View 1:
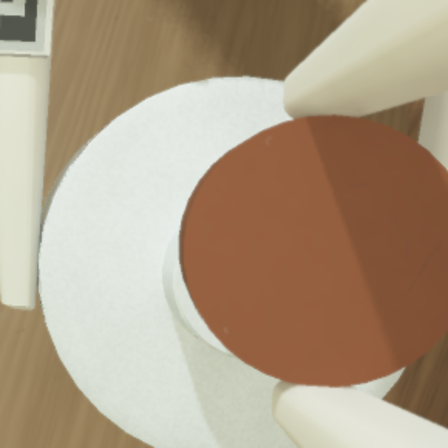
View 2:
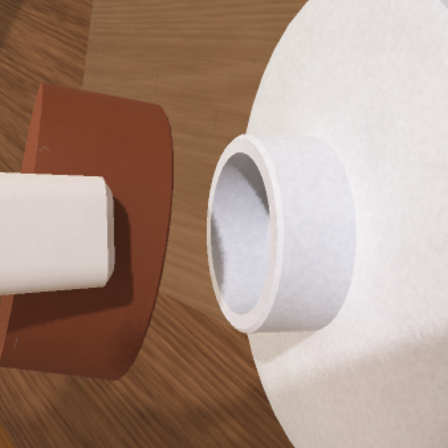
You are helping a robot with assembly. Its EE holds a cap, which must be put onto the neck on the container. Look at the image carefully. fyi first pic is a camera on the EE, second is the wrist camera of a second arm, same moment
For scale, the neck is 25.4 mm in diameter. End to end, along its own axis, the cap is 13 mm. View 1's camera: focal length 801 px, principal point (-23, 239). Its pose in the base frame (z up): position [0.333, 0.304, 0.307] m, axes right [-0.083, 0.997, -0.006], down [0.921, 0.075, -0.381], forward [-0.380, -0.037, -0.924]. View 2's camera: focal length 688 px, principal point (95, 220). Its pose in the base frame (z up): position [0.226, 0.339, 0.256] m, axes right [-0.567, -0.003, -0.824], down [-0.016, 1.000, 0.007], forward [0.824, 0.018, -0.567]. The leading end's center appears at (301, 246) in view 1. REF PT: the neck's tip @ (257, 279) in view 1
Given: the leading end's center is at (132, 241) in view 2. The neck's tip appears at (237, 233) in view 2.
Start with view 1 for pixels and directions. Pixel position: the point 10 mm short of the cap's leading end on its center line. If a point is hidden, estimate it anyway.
(317, 250)
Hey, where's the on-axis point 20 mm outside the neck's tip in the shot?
(305, 294)
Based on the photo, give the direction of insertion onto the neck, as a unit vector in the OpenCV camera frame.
[0.04, -0.05, 1.00]
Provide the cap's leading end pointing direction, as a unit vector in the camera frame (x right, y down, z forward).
[0.20, -0.04, 0.98]
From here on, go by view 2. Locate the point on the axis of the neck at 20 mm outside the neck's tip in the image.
(83, 233)
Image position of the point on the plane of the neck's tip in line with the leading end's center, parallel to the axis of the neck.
(255, 240)
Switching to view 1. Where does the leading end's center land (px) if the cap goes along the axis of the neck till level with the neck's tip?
(265, 241)
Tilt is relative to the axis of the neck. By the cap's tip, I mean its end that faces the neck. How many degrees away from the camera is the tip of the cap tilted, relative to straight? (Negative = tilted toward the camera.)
9°
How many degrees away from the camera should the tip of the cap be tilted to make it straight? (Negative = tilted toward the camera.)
-9°
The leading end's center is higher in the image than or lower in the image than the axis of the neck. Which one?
Higher
